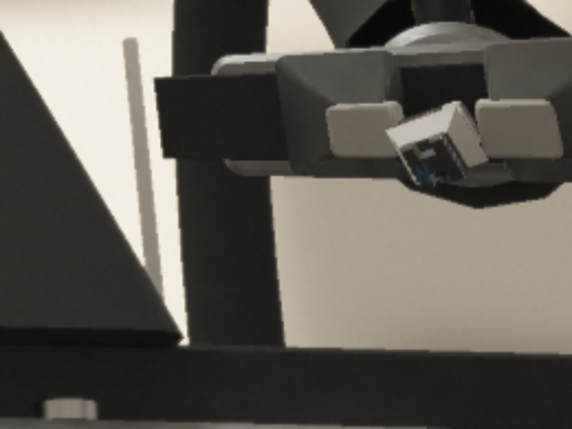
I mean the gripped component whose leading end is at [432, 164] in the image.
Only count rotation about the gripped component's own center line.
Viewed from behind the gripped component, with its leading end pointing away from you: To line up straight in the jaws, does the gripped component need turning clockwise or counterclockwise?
counterclockwise
